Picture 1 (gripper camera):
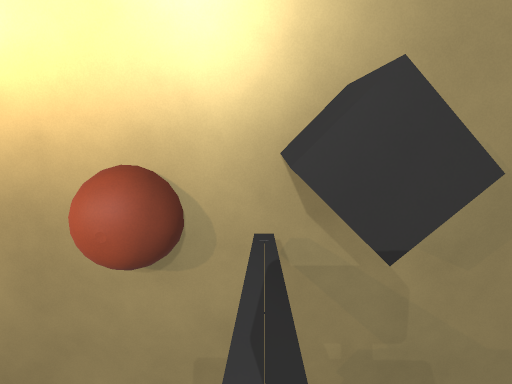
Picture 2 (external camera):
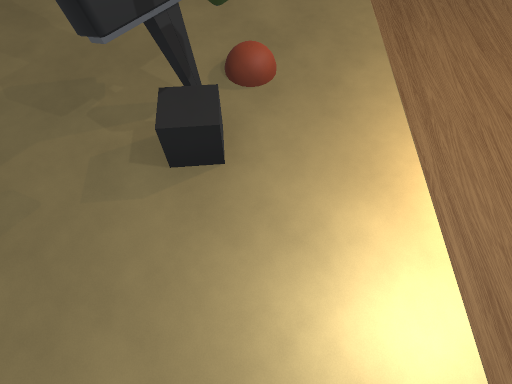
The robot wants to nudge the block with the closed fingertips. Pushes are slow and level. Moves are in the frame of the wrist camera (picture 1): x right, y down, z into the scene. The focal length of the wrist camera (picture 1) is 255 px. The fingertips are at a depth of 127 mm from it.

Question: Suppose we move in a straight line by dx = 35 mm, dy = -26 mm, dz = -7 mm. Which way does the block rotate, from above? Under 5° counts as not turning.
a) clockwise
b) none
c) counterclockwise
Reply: c

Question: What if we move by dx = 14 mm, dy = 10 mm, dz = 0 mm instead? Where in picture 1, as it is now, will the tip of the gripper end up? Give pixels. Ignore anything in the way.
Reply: (292, 262)
